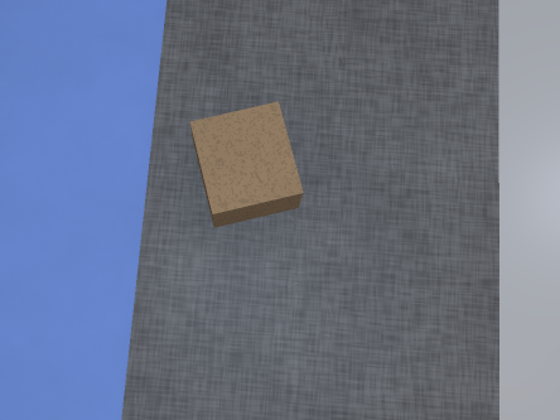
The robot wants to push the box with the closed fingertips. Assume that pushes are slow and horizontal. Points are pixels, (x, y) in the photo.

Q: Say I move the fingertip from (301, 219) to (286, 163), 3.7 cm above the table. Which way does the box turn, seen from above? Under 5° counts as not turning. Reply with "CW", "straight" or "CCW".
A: CCW
